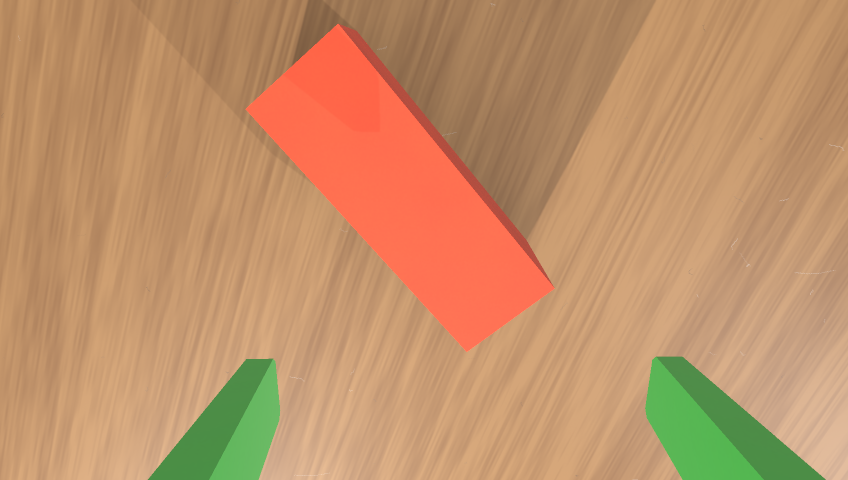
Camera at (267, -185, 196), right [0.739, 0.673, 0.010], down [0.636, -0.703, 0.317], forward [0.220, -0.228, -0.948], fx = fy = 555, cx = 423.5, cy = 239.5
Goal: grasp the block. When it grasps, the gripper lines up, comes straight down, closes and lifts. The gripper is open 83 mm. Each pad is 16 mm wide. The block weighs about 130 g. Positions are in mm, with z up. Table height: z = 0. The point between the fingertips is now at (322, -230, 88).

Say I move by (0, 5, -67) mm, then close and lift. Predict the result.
It's held firmly, and lifts cleanly.

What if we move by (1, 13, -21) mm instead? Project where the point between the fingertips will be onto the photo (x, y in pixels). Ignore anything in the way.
(493, 306)

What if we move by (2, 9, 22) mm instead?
(515, 428)
